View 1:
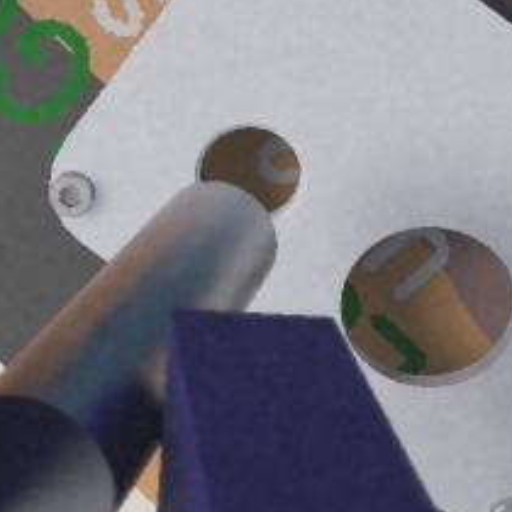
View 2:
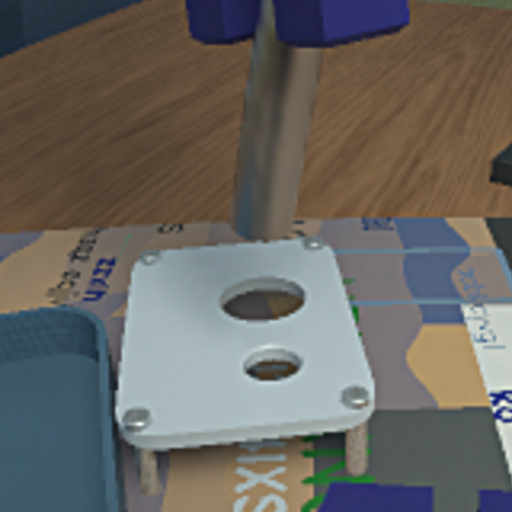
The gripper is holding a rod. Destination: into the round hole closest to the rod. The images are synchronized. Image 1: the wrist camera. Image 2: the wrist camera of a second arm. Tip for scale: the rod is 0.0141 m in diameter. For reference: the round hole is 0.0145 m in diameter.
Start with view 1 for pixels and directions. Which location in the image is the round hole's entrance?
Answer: x=250, y=176
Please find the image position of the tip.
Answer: x=215, y=240
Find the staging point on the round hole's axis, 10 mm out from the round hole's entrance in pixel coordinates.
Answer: x=249, y=196
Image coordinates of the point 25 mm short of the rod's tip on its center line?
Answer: x=149, y=324
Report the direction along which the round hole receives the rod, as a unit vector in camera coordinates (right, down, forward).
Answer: [0.19, -0.23, 0.95]
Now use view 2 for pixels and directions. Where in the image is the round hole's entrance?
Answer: x=271, y=362
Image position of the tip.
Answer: x=260, y=223
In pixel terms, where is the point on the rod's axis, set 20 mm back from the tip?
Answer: x=272, y=143
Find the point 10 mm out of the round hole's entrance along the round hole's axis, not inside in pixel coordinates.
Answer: x=269, y=328
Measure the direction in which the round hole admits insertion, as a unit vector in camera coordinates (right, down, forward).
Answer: [-0.04, 0.81, 0.58]
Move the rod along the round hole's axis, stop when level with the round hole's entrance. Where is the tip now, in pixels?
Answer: x=270, y=374
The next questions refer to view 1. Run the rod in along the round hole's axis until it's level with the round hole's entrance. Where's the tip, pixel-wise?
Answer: x=225, y=151
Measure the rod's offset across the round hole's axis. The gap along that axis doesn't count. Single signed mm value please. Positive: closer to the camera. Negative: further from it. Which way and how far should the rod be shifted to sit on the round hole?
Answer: -3.5
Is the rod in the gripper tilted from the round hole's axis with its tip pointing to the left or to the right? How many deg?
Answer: 13 degrees right
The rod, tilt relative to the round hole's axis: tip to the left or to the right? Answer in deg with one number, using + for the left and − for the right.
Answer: -13
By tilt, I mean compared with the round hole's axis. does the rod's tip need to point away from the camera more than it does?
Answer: yes
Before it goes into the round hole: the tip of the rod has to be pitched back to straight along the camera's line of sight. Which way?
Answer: Away from the lens
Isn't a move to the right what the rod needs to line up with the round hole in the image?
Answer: Yes
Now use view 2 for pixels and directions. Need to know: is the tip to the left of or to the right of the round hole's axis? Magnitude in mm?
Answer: 0.6 mm left
